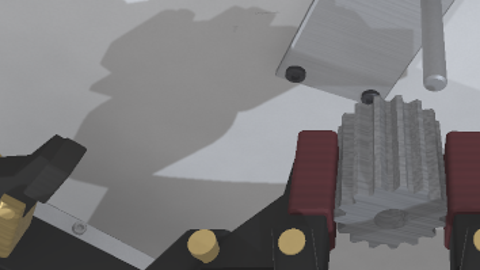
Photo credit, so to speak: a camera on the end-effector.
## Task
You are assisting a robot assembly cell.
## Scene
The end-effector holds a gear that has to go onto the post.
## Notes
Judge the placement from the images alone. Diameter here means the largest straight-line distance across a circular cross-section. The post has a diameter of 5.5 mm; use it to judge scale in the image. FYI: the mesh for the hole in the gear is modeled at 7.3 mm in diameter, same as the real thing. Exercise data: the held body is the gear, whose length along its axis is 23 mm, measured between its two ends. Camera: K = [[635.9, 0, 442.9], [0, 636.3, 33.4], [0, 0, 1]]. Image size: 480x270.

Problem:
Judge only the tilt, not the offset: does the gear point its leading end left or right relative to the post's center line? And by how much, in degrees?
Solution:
left, 2°
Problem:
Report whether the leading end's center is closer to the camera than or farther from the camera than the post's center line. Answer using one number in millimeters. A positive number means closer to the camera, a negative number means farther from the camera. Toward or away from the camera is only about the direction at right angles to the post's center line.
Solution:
-4.5
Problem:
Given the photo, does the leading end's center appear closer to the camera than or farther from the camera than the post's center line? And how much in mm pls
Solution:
farther, 4.5 mm
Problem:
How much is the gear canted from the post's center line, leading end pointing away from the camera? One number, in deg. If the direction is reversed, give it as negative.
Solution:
0
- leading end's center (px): x=389, y=128
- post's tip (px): x=435, y=85
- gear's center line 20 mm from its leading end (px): x=391, y=207
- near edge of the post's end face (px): x=435, y=78
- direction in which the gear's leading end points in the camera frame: [-0.09, -0.67, 0.74]
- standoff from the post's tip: 8.6 mm
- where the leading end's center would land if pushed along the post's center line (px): x=389, y=99
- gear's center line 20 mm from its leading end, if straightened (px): x=387, y=208
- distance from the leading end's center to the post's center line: 11.4 mm
